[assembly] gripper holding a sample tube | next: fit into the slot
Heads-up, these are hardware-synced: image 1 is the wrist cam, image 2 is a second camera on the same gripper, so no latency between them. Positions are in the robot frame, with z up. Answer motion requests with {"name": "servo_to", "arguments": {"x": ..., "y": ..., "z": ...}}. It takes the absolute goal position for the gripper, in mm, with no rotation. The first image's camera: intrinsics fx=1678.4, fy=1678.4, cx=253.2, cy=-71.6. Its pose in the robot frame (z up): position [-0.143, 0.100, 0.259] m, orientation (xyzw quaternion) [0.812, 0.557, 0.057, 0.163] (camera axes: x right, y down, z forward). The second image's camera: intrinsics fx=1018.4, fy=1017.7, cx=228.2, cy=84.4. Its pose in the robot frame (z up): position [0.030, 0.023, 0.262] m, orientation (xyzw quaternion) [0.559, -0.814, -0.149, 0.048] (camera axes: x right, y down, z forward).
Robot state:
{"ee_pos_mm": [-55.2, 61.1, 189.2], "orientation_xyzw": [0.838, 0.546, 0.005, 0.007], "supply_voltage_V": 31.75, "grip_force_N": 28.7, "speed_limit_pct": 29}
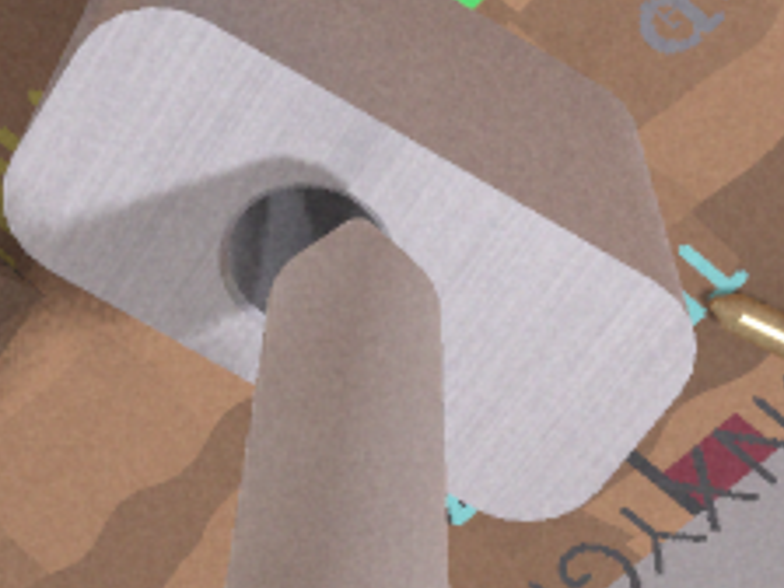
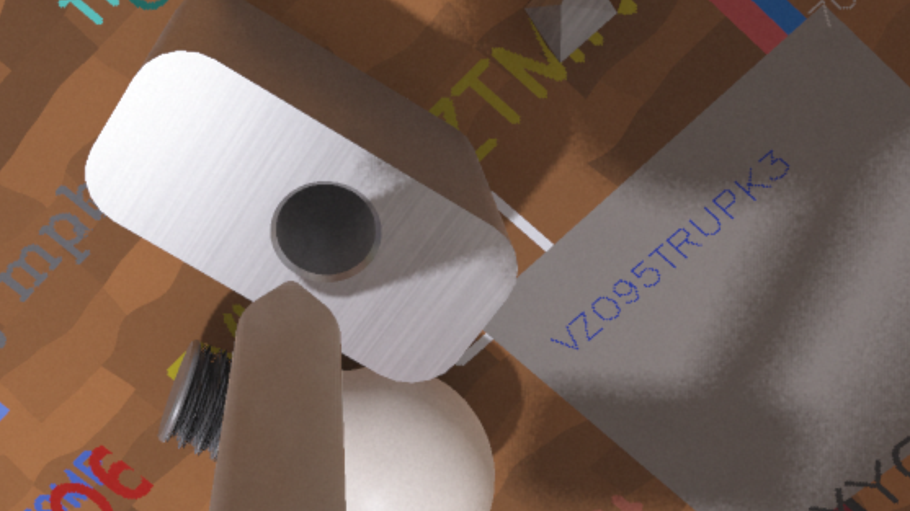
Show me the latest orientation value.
[0.838, 0.546, 0.005, 0.007]
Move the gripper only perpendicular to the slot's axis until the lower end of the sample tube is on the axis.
{"name": "servo_to", "arguments": {"x": -49.6, "y": 52.2, "z": 189.2}}
